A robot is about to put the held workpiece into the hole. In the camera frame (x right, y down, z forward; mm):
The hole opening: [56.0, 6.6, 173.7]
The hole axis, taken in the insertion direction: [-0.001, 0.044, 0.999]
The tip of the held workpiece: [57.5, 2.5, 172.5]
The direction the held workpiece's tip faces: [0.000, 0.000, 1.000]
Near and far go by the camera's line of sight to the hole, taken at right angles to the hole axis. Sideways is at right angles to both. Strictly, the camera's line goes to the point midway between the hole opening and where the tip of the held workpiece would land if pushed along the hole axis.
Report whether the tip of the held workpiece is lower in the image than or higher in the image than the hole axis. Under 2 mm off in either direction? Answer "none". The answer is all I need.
Higher

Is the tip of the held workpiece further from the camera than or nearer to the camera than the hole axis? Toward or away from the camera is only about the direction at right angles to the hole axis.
Further

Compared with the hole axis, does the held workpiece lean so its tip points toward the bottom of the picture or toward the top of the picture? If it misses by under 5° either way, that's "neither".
neither
